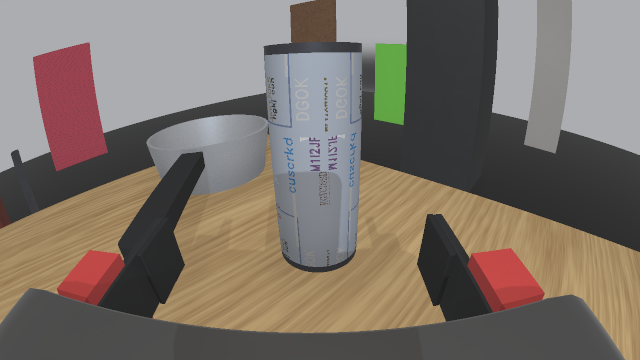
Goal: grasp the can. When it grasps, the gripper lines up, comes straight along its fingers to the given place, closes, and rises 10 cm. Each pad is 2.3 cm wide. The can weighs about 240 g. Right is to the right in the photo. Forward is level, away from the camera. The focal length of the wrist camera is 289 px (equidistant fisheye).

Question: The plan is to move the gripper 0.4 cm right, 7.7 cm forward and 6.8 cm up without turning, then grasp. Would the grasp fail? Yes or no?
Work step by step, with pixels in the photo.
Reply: Open fingertips: (225, 47) and (393, 42)
Their height above the table: 13.5 cm
Way in: clear.
The fingers overlap it by 2.0 cm from their tips.
Width at the pads: 5.0 cm
Once gripped, the pads press on it about 20° from head-on.
Weight: about 240 g
Center of mass: (316, 158)
The pads can hold that.
Answer: No

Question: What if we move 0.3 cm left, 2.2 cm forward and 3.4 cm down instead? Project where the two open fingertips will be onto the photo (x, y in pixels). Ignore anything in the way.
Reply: (208, 269) and (390, 269)
